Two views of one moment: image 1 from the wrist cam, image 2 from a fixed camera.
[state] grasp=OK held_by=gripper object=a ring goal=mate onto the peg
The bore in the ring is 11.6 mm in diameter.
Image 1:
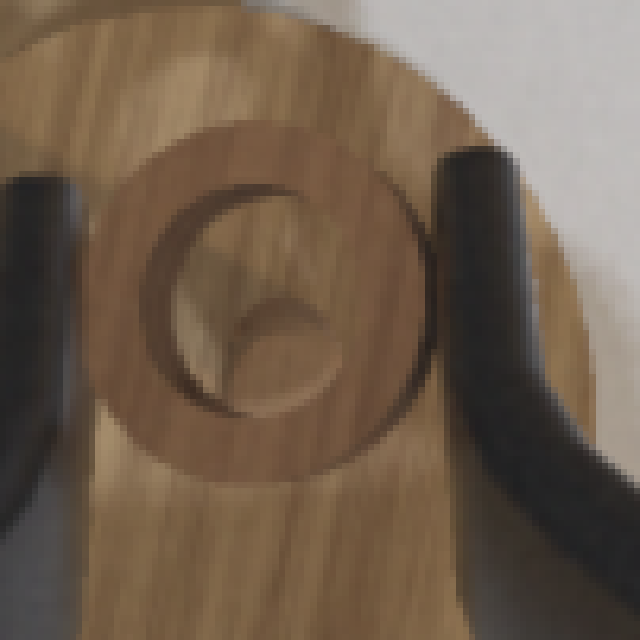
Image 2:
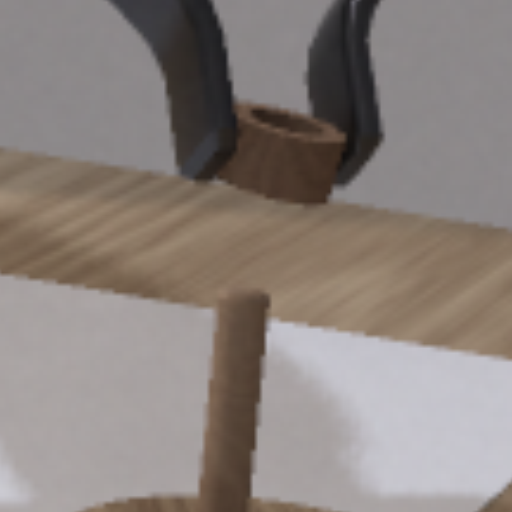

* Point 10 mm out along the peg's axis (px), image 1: (284, 398)
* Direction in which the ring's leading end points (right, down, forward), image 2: [-0.24, 0.92, 0.30]
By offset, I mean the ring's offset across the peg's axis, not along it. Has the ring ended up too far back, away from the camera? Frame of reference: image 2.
No
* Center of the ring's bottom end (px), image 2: (269, 185)
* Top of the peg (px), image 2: (244, 291)
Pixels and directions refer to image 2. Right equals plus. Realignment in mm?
-2 mm
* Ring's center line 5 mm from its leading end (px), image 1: (264, 303)
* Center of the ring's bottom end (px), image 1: (278, 306)
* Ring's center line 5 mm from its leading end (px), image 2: (278, 153)
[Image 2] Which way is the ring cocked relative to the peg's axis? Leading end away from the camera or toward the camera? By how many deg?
Away, 1.0°
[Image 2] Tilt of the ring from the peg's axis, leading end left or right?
Left
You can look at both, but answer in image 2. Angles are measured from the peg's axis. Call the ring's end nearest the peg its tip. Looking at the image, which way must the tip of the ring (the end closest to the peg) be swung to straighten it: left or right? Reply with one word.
right
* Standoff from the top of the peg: 17 mm
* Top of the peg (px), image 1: (283, 387)
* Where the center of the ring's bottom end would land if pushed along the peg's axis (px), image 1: (278, 296)
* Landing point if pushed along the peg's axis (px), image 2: (257, 300)
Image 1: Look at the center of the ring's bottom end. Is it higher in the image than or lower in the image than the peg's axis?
Higher
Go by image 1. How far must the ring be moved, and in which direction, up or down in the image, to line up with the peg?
5 mm down
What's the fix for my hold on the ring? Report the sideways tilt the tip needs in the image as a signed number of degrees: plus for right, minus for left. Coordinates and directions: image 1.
-8.6°
